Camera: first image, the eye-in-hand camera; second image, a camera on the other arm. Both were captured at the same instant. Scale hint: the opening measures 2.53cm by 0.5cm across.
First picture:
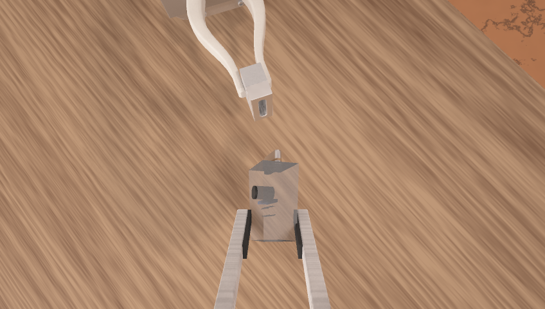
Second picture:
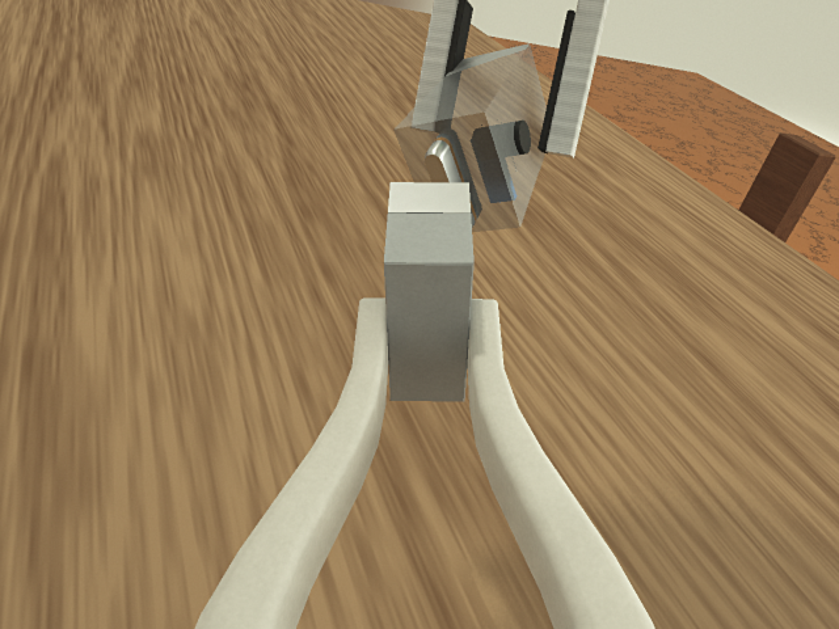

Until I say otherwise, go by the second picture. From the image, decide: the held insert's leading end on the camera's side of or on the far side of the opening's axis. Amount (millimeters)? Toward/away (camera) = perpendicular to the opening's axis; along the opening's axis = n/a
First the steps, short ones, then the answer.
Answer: The second picture: tip at [446, 198], opening at [428, 254]
The first picture: tip at [272, 154], opening at [262, 108]
Let g be the gap along the axis, d the offset away from the second picture's camera, and s the offset to the right in the second picture
s ≈ 3.9 mm
In the second picture it looks 13.7 mm out along the axis: 0.63 g - 0.78 d + 0.02 s = 13.7
In the first picture it looks 31.1 mm out along the axis: 0.91 g + 0.41 d - 0.05 s = 31.1
Solving: g = 31.0 mm, d = 7.6 mm
Final answer: far side, 7.6 mm
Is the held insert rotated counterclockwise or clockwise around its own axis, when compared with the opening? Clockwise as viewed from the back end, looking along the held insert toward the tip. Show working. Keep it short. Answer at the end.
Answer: Across its tip, its midline runs from [430, 155] to [461, 237]
Matched to the opening, that would run from [447, 155] to [445, 236]
So it's rolled about 21° clockwise
Final answer: clockwise
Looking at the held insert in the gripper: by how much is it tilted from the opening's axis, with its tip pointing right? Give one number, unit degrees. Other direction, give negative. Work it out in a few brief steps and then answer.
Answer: Tip at [446, 198]
50 mm back along its center line: [502, 105]
If it were straight, that would be at [444, 100]
The difference has a component of 57.3 px right
At about 3.44 px/mm, that's 57.3 / 3.44 = 16.7 mm
Its back end leans asin(16.7 / 50) = 20° that way, so its tip points left
Final answer: -20
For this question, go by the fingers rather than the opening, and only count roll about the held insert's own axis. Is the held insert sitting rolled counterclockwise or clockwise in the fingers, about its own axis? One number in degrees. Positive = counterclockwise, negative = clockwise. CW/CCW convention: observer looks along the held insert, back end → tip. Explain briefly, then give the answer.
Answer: Across its tip, its midline runs from [430, 155] to [461, 237]
Square in the fingers, that would run from [447, 155] to [445, 236]
So it's rolled about 20° clockwise
Final answer: -20
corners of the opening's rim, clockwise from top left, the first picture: [258, 101], [265, 99], [266, 114], [260, 117]
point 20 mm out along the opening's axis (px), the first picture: [272, 134]
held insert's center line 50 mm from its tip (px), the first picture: [272, 229]
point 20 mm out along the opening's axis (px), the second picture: [429, 198]
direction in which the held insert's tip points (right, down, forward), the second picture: [-0.35, 0.65, -0.68]
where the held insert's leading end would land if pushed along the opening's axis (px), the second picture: [448, 282]
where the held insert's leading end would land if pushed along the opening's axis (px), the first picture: [258, 114]
